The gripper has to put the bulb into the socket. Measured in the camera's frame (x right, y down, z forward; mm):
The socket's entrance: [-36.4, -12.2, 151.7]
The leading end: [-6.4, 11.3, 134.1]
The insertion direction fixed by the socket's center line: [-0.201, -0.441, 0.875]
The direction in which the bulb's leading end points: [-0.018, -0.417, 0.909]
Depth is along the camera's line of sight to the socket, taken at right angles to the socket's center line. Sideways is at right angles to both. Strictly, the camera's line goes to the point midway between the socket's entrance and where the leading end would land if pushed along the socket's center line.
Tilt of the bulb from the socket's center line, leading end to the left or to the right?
right

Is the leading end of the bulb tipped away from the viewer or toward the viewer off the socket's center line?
away

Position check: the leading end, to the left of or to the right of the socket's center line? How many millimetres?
right, 23 mm

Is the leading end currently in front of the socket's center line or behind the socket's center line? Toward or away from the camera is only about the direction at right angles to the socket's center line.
behind
